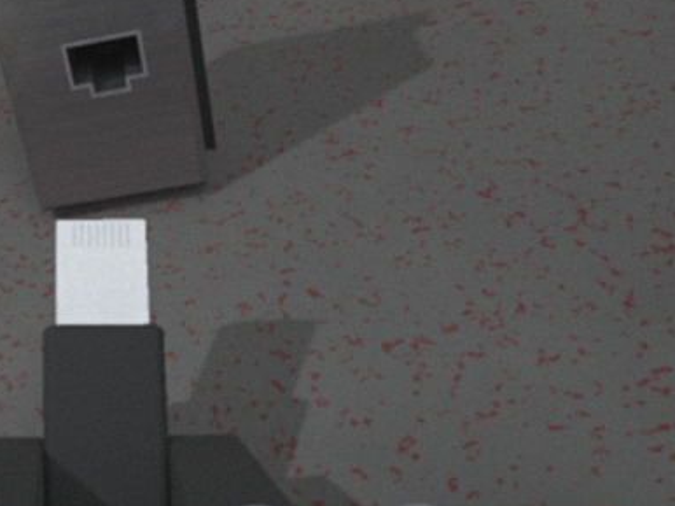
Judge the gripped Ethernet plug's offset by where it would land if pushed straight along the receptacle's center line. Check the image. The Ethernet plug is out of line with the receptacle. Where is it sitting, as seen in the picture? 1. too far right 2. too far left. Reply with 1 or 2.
2

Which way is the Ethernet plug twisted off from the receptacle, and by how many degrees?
Clockwise, 12.3°

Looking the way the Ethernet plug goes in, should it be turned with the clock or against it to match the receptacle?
Against it

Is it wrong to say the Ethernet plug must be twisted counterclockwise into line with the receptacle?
No

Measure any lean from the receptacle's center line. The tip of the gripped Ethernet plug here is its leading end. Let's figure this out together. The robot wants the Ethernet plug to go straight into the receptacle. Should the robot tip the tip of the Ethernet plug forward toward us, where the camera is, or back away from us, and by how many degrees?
Back away from us, 31.6 degrees.
